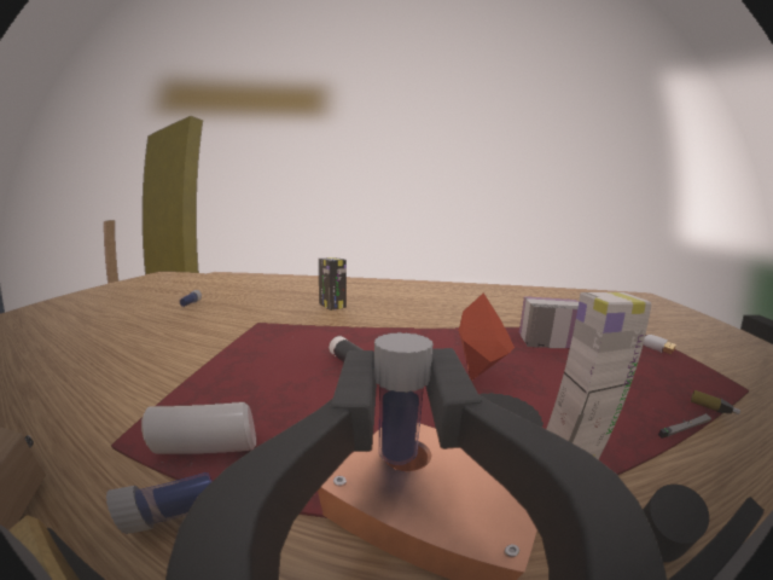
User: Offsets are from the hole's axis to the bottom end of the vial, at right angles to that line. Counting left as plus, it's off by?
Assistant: 3.4 mm
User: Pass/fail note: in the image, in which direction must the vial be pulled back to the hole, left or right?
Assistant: Right
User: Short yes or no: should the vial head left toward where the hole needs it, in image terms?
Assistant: No
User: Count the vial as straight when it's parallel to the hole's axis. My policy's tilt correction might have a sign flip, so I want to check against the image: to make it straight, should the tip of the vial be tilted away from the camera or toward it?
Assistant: The tip should be tilted away from the camera.
